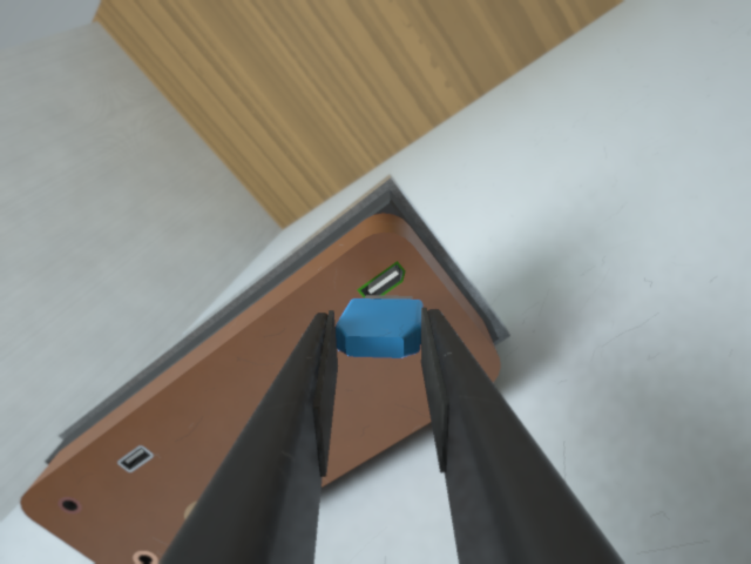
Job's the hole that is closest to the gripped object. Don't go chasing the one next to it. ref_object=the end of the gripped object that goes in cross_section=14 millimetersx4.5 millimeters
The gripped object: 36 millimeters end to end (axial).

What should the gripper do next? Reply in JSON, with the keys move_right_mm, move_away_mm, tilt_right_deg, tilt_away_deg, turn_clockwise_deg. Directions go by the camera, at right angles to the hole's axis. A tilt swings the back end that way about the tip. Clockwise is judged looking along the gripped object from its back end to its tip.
{"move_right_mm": -1.6, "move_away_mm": -2.1, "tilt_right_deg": 6, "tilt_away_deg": 9, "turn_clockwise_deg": -36}
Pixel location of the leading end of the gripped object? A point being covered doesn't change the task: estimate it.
(389, 302)
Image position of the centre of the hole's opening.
(383, 283)
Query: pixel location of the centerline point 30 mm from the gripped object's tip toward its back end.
(377, 338)
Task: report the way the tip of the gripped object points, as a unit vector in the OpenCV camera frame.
[0.12, -0.24, 0.96]
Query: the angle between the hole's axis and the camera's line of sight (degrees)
23°
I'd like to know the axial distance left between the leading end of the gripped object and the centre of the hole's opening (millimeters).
10.1 mm
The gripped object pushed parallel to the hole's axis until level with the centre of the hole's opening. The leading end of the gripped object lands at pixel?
(388, 289)
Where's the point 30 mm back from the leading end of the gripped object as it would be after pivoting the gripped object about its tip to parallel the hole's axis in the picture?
(391, 356)
